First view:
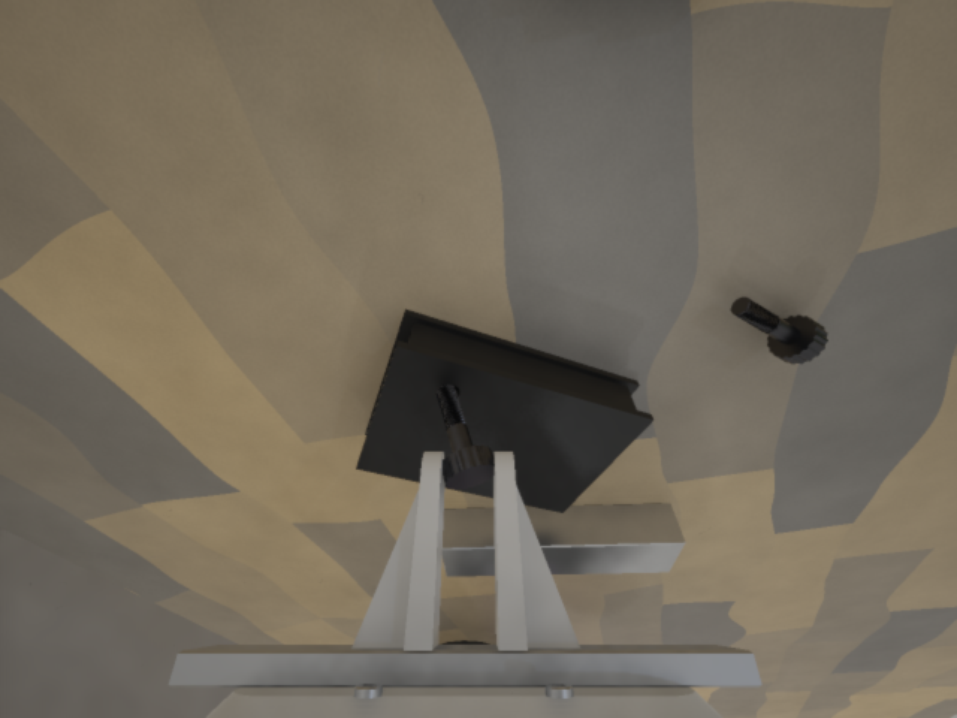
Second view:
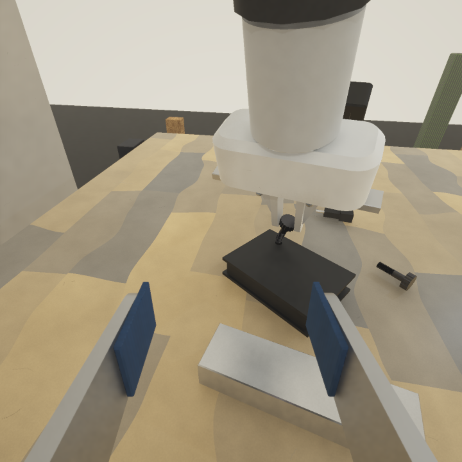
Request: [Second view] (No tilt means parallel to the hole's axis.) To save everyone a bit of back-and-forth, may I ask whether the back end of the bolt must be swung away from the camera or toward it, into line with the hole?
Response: Away

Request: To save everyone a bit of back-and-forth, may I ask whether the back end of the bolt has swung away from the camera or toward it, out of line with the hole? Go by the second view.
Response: Toward

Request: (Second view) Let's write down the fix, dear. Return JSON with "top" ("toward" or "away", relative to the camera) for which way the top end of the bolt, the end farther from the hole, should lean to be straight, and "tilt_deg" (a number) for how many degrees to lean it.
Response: {"top": "away", "tilt_deg": 16}

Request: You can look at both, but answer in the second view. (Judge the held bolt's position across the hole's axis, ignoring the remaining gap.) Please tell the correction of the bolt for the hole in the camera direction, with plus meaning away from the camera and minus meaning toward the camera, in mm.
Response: -2.2 mm

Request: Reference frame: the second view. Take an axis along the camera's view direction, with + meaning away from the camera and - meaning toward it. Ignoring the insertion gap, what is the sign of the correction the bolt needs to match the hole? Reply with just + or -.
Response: -

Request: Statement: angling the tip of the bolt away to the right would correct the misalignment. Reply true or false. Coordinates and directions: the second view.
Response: true

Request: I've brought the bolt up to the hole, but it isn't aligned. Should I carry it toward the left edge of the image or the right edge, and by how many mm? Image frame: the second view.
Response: The right edge, 0.9 mm

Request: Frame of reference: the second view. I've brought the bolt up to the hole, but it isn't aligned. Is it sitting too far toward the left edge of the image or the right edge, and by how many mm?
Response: The left edge, 0.9 mm
